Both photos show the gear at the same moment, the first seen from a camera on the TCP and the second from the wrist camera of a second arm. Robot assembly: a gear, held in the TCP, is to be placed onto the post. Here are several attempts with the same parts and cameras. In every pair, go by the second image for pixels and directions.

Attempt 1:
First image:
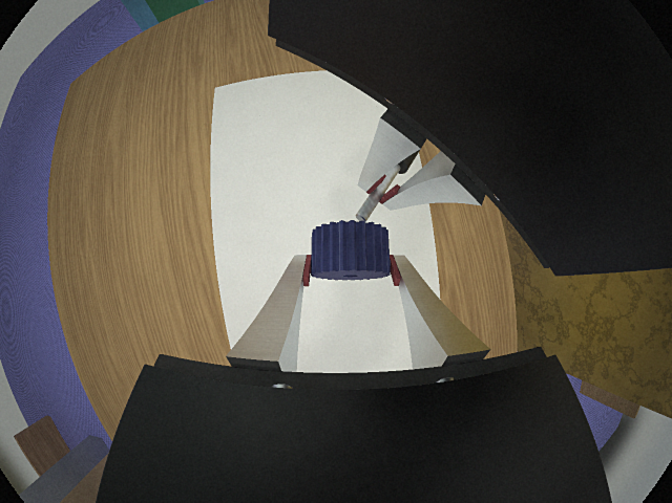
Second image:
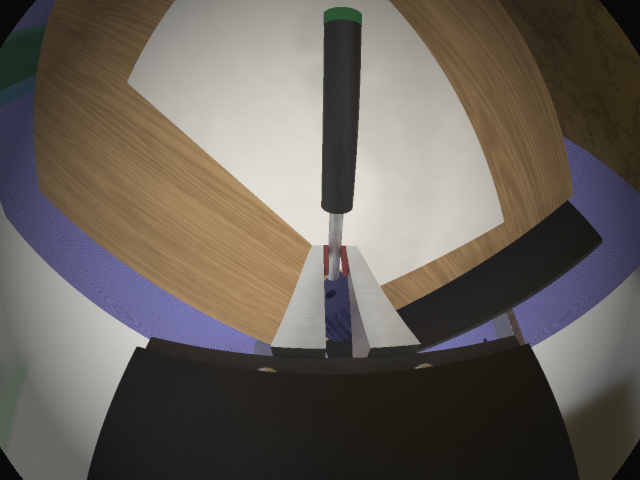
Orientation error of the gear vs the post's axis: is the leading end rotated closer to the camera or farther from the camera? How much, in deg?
farther, 4°
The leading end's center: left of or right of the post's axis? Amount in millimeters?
left, 0.4 mm
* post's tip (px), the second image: (332, 277)
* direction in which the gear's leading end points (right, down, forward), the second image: [-0.52, -0.76, -0.38]

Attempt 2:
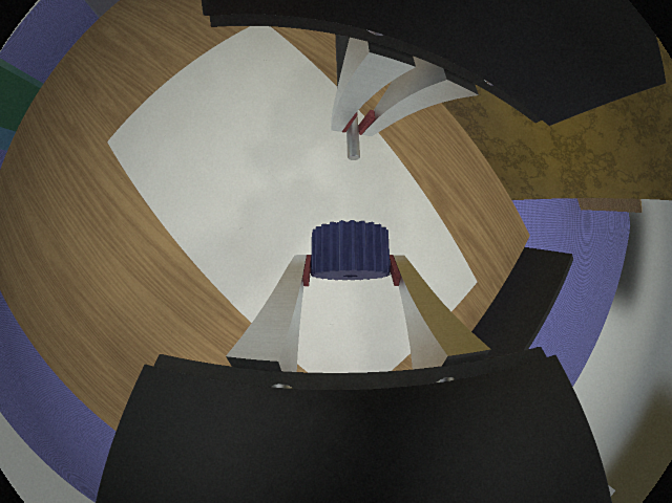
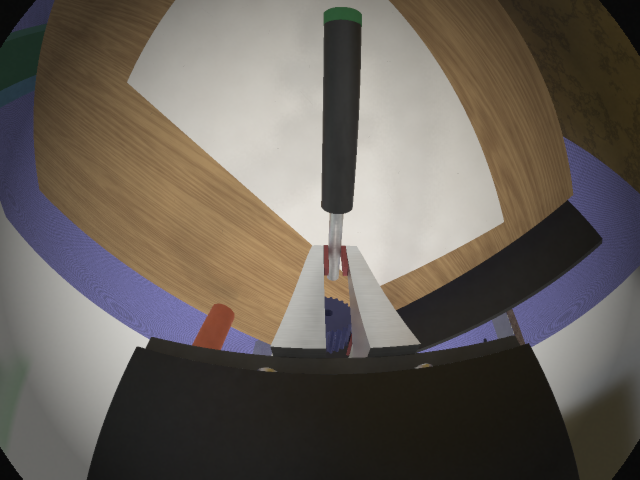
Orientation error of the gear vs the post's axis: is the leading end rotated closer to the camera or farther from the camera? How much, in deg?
farther, 10°
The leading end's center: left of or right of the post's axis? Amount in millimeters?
left, 1.3 mm
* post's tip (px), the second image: (332, 277)
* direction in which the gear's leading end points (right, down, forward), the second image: [0.08, -0.91, -0.41]

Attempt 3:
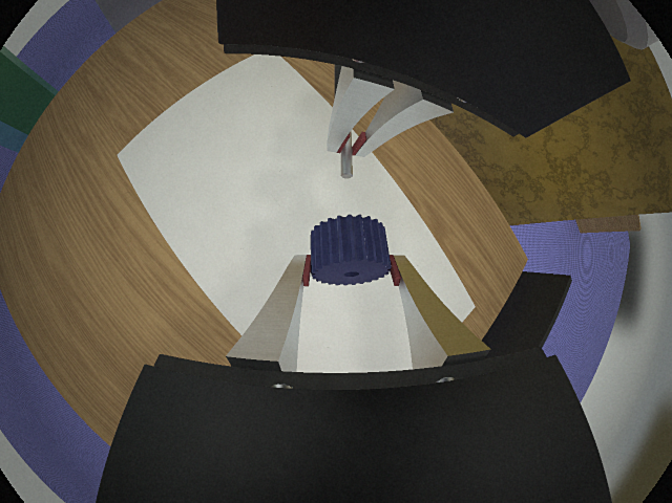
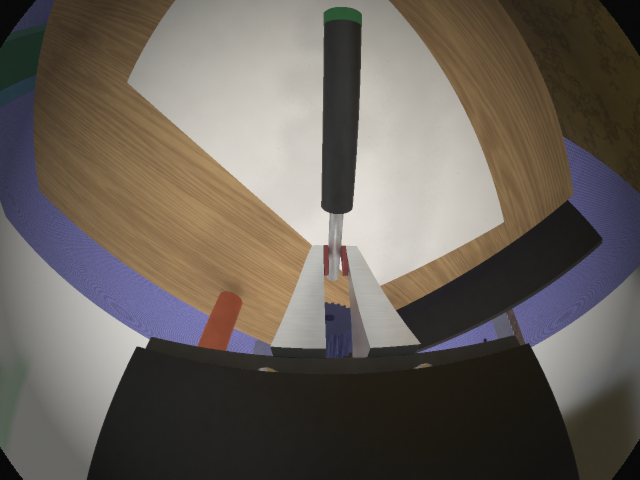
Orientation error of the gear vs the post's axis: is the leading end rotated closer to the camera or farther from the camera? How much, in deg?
farther, 15°
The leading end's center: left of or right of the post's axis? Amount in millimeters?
left, 0.2 mm
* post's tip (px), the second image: (332, 277)
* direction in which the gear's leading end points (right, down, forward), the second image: [0.02, -0.94, -0.33]

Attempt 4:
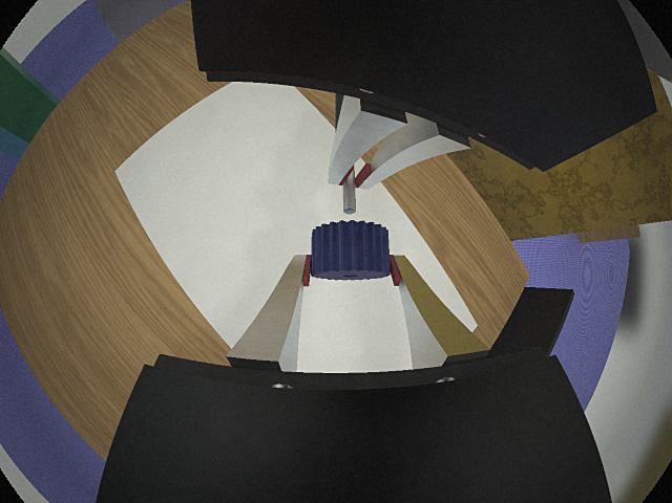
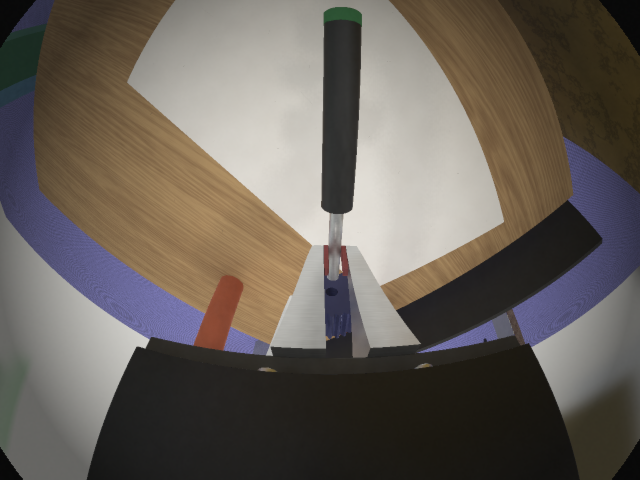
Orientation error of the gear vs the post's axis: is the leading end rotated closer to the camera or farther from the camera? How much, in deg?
0°
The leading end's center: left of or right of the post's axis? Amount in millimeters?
0.0 mm
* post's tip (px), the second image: (332, 277)
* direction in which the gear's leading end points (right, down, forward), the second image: [0.01, -0.83, -0.56]
